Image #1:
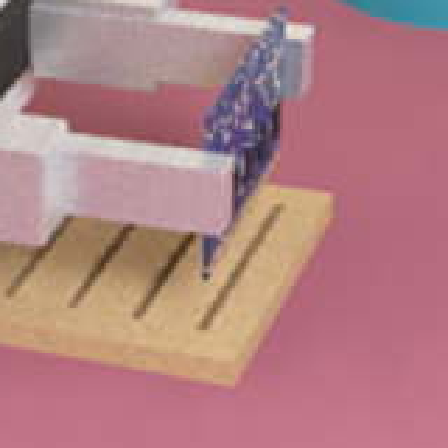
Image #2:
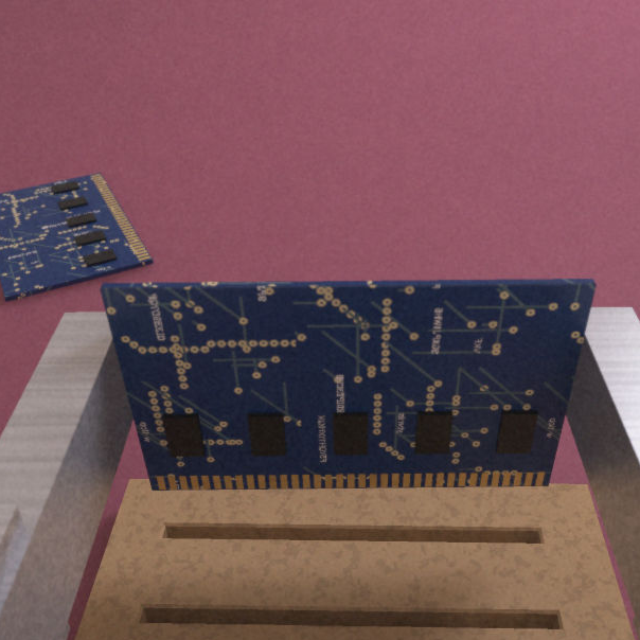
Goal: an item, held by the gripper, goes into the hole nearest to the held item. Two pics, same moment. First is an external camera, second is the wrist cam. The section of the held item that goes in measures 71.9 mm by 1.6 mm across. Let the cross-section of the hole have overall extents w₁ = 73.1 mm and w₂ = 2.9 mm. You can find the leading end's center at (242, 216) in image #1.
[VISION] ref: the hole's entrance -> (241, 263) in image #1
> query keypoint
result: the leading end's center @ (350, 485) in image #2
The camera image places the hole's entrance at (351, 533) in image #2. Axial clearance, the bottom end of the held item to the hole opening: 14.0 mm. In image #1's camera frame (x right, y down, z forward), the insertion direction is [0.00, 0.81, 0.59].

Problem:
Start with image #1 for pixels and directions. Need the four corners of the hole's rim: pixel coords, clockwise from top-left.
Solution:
(274, 202), (284, 204), (205, 330), (194, 328)
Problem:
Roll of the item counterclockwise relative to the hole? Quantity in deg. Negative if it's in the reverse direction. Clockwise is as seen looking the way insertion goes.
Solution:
2
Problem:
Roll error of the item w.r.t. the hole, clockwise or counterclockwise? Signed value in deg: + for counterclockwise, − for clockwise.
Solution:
2
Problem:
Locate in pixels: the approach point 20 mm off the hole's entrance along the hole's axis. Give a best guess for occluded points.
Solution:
(243, 195)
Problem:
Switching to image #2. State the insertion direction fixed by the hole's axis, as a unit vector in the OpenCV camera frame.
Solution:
[0.00, 0.79, 0.61]
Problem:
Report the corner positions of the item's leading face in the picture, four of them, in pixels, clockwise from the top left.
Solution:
(162, 484), (538, 480), (540, 487), (160, 491)
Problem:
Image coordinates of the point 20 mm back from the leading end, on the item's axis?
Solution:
(349, 405)
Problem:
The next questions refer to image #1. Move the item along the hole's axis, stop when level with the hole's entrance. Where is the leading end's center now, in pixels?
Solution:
(241, 263)
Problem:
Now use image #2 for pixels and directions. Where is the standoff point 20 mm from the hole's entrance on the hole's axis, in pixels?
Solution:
(350, 462)
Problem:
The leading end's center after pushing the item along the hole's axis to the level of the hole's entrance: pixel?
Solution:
(351, 533)
